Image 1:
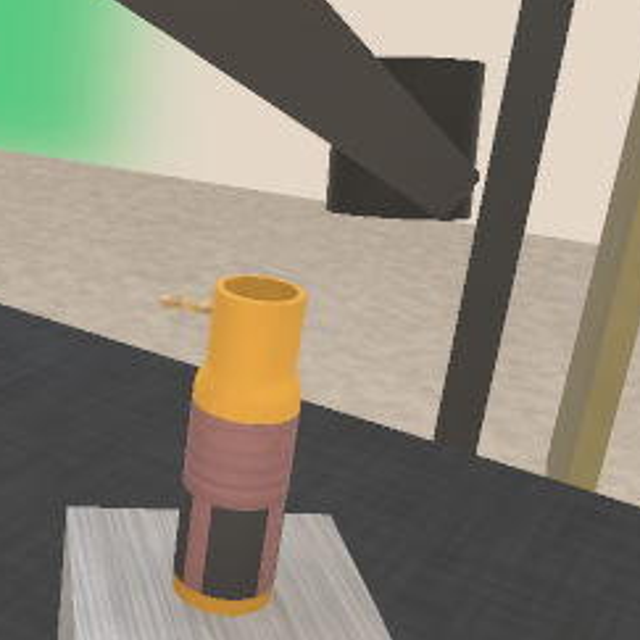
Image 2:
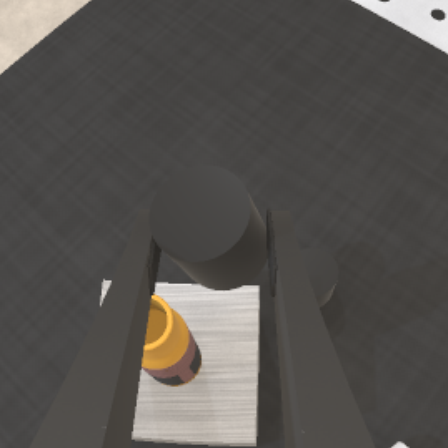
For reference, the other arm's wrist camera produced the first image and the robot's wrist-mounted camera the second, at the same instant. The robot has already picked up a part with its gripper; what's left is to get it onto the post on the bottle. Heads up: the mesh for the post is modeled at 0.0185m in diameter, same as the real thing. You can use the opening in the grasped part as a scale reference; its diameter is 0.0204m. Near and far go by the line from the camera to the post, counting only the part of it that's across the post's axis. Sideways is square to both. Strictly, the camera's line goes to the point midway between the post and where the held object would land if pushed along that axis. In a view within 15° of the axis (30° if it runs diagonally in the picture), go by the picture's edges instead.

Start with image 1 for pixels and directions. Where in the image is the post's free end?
(260, 288)

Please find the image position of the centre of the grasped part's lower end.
(396, 214)

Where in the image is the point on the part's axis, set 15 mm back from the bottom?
(404, 125)

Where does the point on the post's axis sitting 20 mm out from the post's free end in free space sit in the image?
(273, 190)

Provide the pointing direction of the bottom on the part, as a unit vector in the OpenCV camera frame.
[-0.04, 0.98, 0.19]

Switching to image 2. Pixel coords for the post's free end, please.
(142, 320)

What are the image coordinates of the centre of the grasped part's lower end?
(225, 247)

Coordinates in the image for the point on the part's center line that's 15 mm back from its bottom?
(210, 228)

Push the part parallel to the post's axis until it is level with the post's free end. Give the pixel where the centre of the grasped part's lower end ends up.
(229, 273)

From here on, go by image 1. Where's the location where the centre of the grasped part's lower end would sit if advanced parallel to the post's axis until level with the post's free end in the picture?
(375, 338)

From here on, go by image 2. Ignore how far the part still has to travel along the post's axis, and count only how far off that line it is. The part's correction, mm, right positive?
-29.7 mm

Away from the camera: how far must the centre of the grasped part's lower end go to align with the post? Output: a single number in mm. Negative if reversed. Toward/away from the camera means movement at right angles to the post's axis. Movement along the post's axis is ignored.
-3.3

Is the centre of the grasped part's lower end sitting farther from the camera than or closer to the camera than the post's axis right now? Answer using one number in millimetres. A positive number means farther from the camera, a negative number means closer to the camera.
3.3

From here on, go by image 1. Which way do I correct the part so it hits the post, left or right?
left

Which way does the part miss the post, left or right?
right

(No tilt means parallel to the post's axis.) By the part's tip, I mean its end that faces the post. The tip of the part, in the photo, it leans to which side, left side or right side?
right

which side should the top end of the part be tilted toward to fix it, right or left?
right
